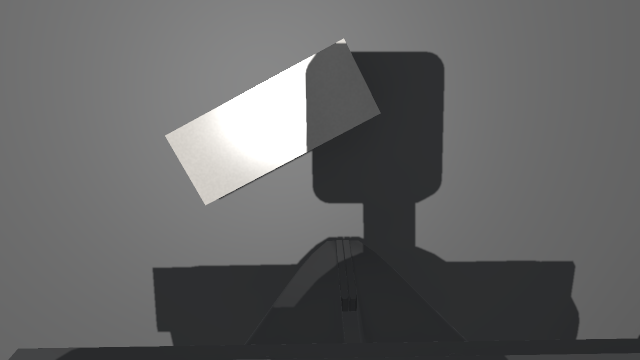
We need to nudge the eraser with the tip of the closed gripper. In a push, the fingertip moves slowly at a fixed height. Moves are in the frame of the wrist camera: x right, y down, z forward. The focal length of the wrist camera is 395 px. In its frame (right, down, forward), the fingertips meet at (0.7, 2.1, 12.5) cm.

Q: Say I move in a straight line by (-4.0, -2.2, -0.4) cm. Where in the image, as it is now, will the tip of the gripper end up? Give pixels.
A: (213, 175)

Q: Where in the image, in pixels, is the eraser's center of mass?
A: (274, 124)

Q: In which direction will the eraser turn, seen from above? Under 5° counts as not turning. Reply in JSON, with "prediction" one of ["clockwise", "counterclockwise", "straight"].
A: {"prediction": "clockwise"}

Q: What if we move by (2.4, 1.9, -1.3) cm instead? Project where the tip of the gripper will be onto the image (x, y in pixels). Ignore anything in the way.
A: (428, 322)

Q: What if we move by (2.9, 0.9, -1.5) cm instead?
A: (451, 286)
